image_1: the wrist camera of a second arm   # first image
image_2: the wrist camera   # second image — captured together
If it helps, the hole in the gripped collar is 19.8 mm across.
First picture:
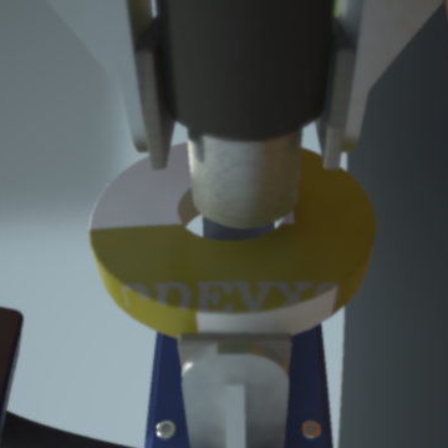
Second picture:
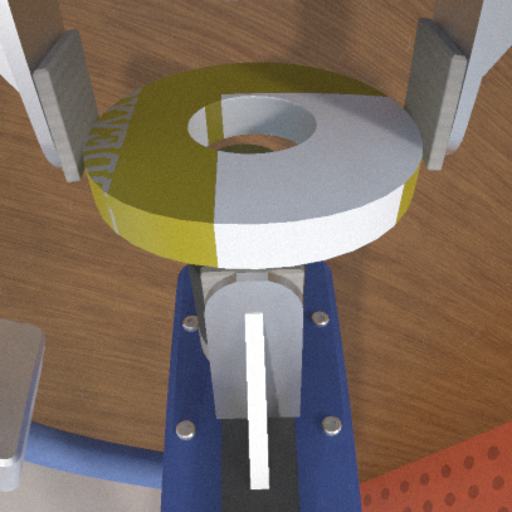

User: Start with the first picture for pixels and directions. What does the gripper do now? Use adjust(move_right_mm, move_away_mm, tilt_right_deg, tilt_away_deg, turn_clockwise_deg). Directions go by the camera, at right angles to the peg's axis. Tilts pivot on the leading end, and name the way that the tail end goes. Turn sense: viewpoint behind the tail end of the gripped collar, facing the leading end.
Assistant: adjust(2.3, -1.9, 0, 0, 0)
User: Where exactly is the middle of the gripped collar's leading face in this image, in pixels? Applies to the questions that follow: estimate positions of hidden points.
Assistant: (232, 205)
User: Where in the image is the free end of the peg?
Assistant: (245, 203)
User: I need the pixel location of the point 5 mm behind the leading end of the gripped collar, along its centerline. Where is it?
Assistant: (232, 226)
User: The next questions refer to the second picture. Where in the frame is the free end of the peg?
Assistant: (242, 164)
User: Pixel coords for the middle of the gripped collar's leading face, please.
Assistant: (253, 162)
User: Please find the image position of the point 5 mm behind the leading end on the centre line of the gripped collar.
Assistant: (252, 137)
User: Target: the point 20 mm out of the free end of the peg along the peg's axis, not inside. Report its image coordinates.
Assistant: (236, 58)
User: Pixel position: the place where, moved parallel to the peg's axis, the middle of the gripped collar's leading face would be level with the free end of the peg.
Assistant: (253, 171)
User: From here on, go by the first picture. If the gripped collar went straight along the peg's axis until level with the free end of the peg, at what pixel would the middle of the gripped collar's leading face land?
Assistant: (231, 197)
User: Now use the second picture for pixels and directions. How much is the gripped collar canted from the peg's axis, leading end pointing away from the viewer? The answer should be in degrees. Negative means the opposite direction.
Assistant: 0
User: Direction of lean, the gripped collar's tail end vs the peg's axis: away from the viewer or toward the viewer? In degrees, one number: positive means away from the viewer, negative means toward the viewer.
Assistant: 0
